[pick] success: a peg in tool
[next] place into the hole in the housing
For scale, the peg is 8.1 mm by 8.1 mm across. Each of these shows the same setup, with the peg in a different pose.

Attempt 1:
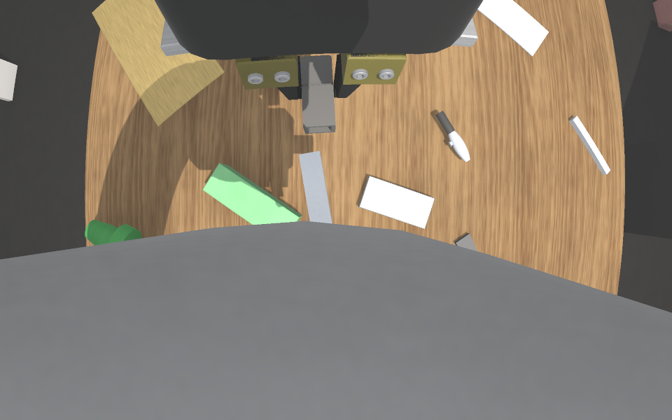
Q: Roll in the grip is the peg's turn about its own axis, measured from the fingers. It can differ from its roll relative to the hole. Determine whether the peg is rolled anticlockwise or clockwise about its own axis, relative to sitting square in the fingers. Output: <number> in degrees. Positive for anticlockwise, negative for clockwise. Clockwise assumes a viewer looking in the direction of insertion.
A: +0.2
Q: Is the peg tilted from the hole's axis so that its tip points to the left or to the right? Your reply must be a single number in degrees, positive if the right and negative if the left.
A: -6.4
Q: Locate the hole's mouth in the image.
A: (319,129)

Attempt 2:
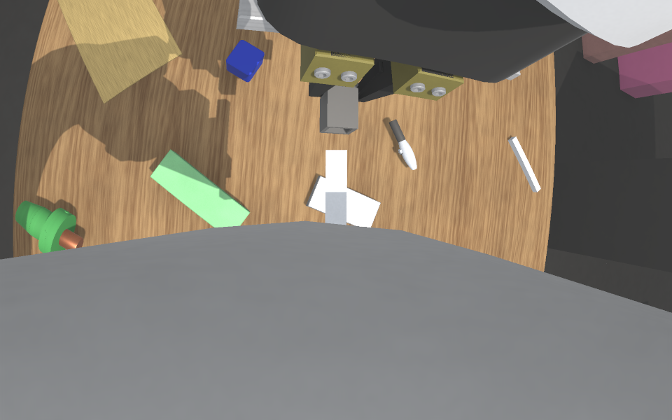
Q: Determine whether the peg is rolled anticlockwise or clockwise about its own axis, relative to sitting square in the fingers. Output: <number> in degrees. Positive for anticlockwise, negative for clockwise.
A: 0.0
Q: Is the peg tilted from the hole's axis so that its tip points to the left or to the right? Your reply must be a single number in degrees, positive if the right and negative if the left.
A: 0.0
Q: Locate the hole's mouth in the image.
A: (338,130)

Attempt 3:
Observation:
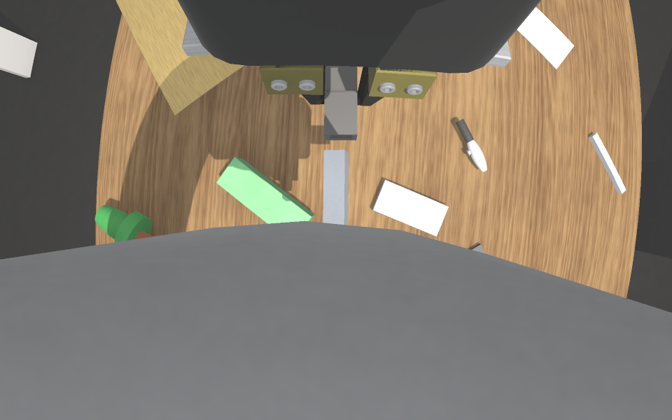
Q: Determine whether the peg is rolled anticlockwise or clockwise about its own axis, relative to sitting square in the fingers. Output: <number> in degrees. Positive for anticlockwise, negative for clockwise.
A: +10.9
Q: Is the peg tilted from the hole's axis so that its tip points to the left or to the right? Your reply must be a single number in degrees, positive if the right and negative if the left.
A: 0.0
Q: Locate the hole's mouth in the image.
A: (340,137)

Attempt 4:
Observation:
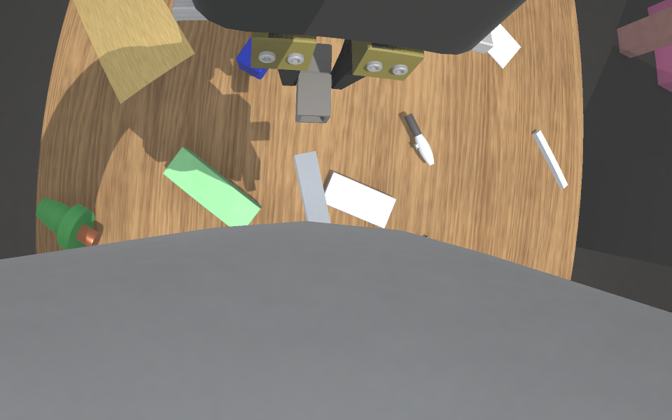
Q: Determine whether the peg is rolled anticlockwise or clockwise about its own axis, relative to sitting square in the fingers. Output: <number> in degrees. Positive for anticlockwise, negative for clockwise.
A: -10.8
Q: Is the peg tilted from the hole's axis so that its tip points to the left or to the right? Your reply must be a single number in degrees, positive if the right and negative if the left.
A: -12.5
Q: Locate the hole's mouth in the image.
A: (312,119)

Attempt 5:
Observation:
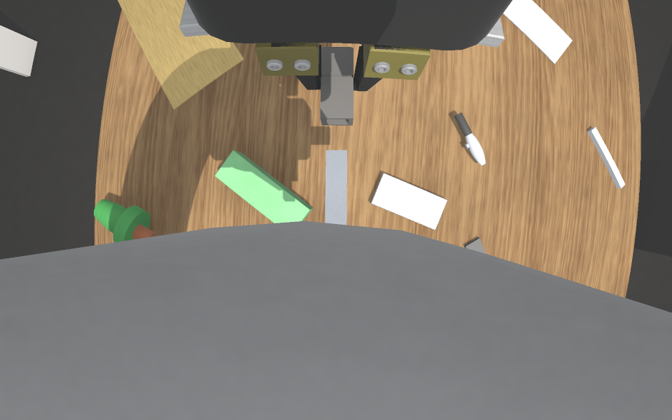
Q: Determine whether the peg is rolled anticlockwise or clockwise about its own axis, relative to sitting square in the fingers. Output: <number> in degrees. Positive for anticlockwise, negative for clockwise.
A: 0.0
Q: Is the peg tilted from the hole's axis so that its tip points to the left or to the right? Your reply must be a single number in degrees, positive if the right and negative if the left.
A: 0.0
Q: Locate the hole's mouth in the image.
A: (337,122)
